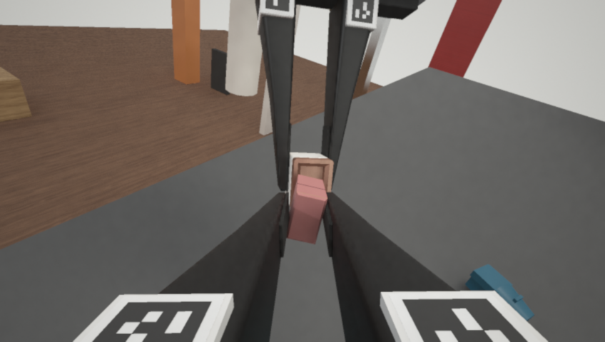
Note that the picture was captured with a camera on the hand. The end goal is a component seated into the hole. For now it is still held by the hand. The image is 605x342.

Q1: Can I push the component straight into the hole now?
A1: Not yet. Tilt the component's back end 11 deg to the right, pivoting on its tip. Roll it 9 deg anticlockwise, as seen from its back end. Move the component 5.9 mm to the right and 2.1 mm toward the top of the picture. Then push it straight in.

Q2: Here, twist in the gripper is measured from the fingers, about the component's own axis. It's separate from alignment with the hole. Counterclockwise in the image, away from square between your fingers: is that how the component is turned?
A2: No

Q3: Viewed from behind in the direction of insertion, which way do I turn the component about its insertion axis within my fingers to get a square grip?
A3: Anticlockwise
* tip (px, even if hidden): [305, 195]
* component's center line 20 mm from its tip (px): [306, 208]
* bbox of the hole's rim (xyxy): [298, 166, 325, 204]
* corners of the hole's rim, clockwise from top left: [301, 166], [325, 167], [322, 204], [298, 204]
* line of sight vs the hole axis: 19 deg
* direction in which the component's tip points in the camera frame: [0.00, -0.24, 0.97]
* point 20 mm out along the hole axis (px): [321, 196]
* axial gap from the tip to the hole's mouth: 10.6 mm
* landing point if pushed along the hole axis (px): [301, 190]
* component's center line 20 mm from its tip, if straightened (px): [314, 207]
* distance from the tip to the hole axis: 6.3 mm
